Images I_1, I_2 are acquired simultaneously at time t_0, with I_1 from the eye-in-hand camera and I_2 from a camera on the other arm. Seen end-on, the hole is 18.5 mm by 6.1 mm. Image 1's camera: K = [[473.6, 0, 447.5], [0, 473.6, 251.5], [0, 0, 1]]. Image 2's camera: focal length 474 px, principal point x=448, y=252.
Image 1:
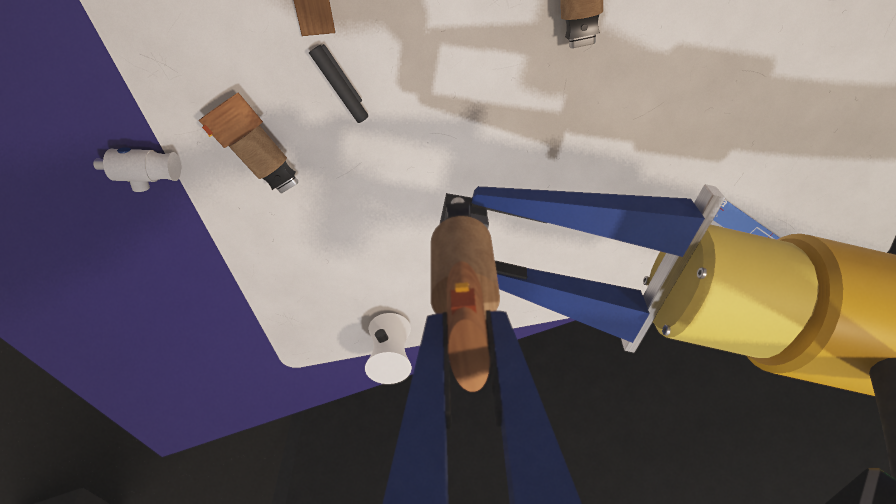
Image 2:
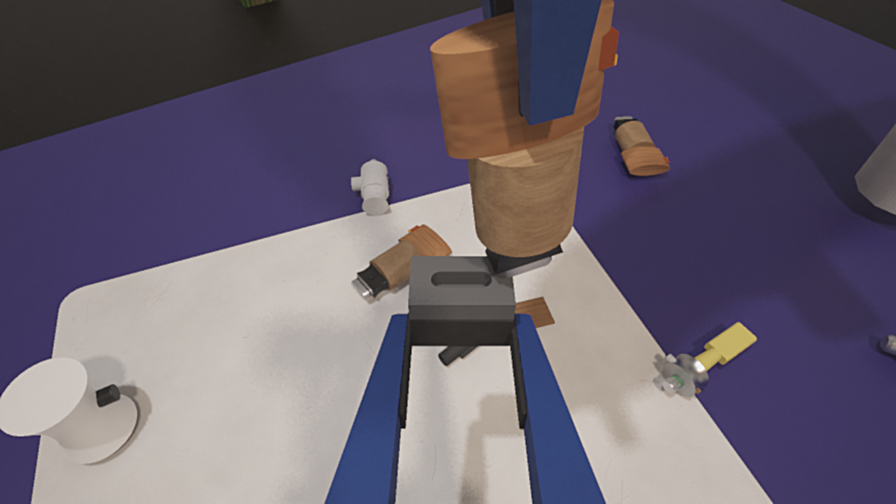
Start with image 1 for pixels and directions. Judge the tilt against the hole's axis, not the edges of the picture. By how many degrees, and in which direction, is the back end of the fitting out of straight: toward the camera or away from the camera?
7°, away from the camera
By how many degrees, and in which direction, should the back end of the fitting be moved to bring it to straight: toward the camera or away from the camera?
7°, toward the camera
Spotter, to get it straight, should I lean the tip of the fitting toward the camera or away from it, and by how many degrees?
Away from the camera, 7°
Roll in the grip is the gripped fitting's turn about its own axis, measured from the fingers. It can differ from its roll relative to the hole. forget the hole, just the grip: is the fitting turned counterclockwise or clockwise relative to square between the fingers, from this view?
counterclockwise
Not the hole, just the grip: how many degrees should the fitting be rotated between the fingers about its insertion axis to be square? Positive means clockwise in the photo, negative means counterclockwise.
3°
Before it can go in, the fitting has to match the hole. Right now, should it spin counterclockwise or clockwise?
clockwise
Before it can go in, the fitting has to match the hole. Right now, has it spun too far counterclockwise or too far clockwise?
counterclockwise
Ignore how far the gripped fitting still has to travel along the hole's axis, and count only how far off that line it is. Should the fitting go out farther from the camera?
Yes
